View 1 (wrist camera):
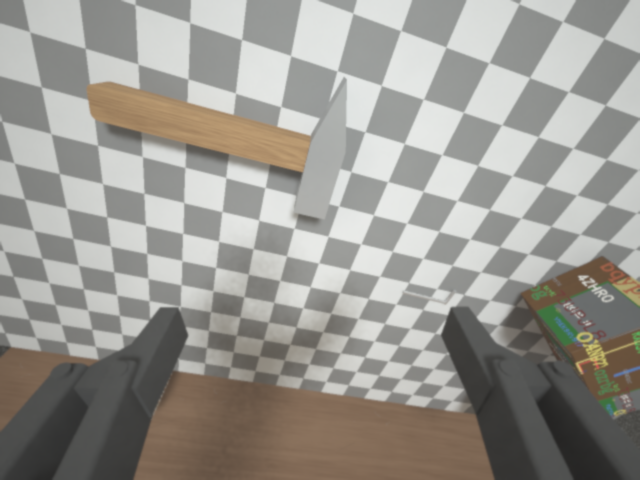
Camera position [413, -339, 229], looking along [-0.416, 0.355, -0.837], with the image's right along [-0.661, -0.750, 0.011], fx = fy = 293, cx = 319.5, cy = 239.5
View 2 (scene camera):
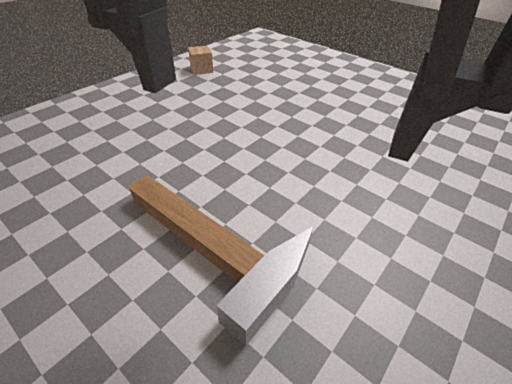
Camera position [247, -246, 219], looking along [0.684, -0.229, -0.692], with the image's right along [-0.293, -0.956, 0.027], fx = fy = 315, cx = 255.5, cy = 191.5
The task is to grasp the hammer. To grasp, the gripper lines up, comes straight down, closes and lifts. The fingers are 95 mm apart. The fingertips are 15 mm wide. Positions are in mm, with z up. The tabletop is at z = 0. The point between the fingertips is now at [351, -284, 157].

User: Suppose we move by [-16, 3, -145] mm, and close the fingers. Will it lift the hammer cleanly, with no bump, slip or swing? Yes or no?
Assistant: Yes

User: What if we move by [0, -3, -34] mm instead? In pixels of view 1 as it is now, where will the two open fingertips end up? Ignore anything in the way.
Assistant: [216, 260] and [424, 260]

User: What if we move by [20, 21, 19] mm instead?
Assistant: [63, 368] and [374, 367]

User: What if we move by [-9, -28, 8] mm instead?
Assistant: [251, 315] and [546, 315]

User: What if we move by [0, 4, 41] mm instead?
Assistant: [111, 460] and [491, 457]

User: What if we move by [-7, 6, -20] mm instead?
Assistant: [207, 300] and [424, 300]

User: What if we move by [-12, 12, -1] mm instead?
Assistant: [194, 348] and [432, 347]
